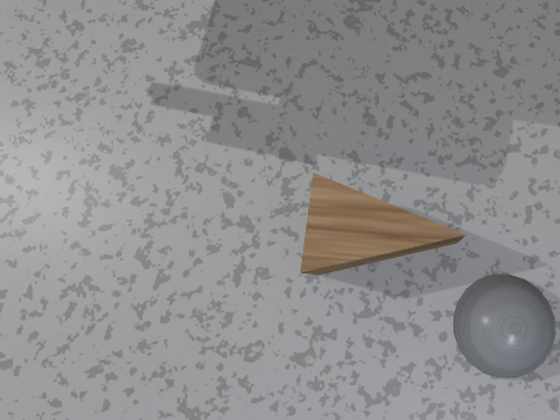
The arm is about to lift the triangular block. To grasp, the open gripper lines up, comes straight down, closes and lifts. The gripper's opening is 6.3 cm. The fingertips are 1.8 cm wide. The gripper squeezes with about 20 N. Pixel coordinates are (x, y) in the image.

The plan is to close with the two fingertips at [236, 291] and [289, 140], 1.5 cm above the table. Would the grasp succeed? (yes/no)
no
